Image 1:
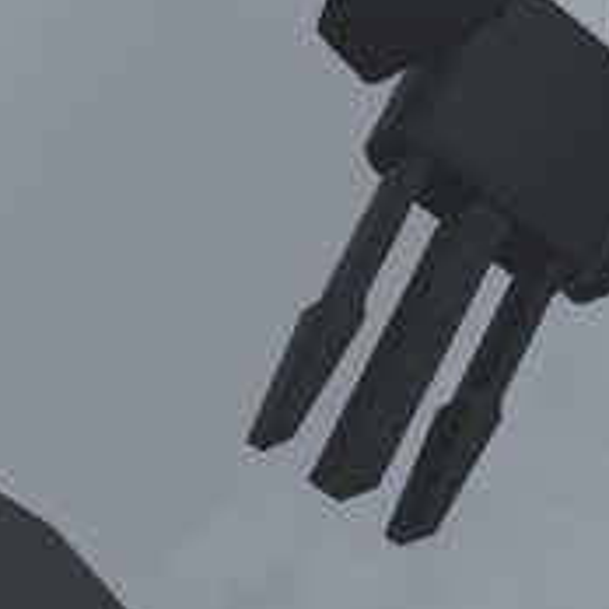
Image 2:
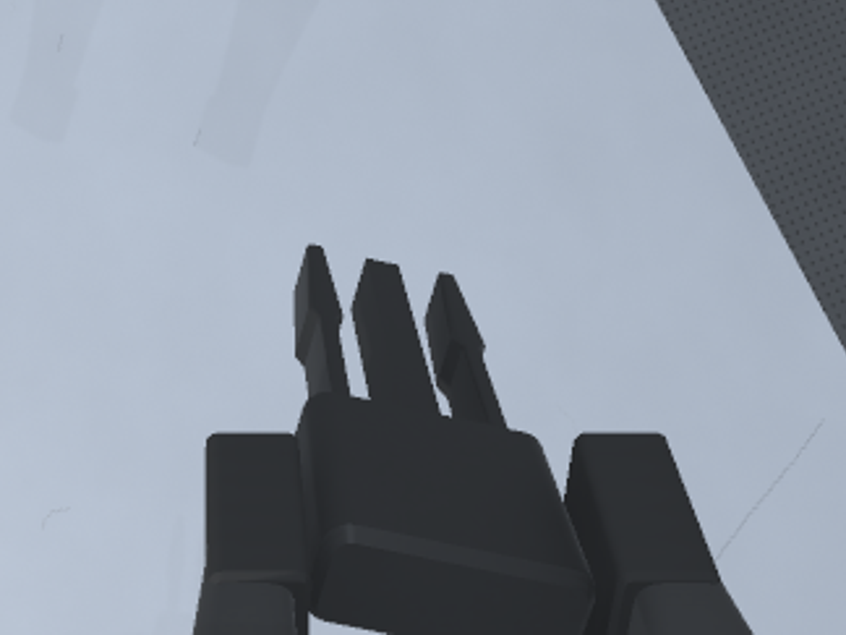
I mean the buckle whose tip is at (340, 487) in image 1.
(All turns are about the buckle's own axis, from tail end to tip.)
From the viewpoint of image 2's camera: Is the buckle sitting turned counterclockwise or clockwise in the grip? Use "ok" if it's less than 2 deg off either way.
clockwise

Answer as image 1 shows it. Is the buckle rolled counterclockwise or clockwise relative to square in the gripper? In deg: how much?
counterclockwise, 13 deg
